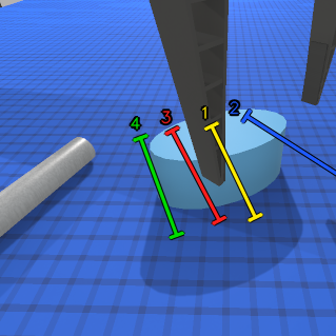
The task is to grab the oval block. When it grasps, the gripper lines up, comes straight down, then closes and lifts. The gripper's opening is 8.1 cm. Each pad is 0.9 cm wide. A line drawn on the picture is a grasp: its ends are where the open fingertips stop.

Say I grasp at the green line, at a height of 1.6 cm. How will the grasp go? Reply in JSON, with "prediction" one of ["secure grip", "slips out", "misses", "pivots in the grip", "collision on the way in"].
{"prediction": "slips out"}
